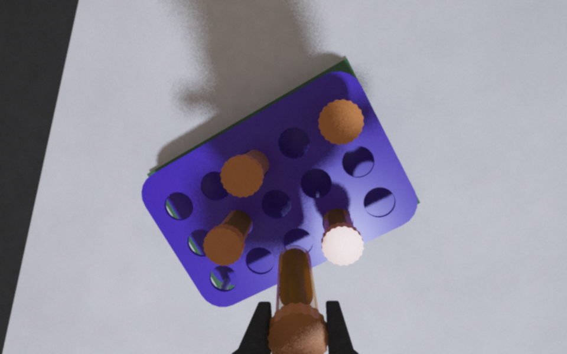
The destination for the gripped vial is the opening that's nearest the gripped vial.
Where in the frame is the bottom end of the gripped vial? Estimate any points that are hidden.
[294, 259]
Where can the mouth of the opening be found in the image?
[297, 242]
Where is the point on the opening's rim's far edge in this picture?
[296, 256]
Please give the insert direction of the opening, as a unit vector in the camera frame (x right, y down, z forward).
[0.09, -0.20, 0.98]
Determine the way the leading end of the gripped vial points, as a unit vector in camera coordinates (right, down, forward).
[0.01, -0.19, 0.98]
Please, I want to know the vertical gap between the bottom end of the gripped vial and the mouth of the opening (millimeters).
26.7
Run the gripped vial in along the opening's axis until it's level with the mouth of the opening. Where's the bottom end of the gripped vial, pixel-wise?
[297, 237]
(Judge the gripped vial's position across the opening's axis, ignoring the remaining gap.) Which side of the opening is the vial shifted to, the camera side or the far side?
The camera side, 2.7 mm.
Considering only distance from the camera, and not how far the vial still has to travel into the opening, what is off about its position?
It is too close to the camera
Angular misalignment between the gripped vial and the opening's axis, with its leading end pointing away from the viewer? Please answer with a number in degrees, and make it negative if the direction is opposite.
1
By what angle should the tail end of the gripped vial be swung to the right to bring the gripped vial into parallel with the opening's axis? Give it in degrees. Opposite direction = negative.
-4
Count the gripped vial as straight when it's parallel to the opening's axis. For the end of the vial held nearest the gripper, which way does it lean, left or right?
right
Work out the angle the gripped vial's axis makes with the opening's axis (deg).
4
